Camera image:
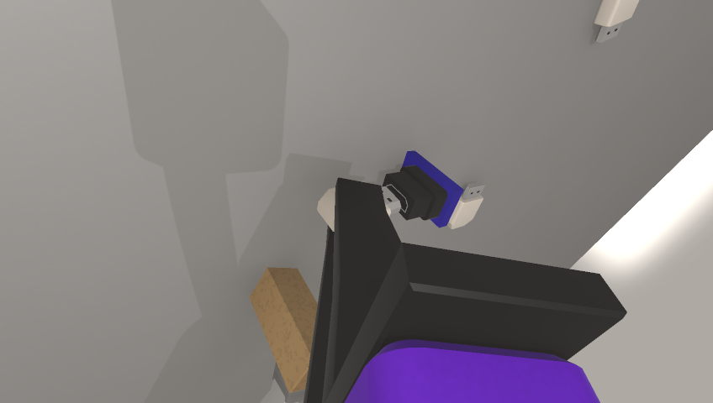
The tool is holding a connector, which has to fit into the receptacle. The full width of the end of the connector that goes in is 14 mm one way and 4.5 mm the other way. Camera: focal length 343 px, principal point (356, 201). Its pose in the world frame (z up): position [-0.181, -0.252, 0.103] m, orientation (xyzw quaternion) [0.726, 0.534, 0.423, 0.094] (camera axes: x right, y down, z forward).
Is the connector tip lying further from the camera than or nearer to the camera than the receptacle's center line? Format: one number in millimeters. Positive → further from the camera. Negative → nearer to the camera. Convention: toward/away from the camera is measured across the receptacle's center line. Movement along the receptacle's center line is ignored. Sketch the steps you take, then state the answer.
Tip at (391, 197), receptacle at (396, 196)
Gap along the axis ≈ 2.7 mm
Pushed straight in, it lands at (396, 196)
Its miss has a component of 0.1 px further from the camera
Scale that way ≈ 1.46 px/mm
Offset = 0.1 / 1.46 = 0.1 mm
=> 0.1

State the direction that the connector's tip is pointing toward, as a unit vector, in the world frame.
[0.29, 0.96, -0.06]

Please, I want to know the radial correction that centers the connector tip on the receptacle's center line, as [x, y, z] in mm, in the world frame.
[0.1, 0.0, 0.2]

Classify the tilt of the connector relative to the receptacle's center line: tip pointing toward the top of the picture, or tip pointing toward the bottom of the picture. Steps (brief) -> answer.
Tip at (391, 197)
30 mm back along its center line: (331, 214)
If it were straight, that would be at (329, 209)
The difference has a component of 5.1 px toward the bottom of the picture
At about 2.63 px/mm, that's 5.1 / 2.63 = 1.9 mm
Its back end leans asin(1.9 / 30) = 4° that way, so its tip points toward the top of the picture
=> Up

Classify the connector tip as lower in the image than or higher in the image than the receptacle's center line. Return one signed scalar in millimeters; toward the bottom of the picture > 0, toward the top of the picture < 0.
-0.2

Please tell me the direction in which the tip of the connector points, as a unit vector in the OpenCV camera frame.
[0.81, -0.23, 0.54]

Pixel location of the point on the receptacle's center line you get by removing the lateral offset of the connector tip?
(391, 197)
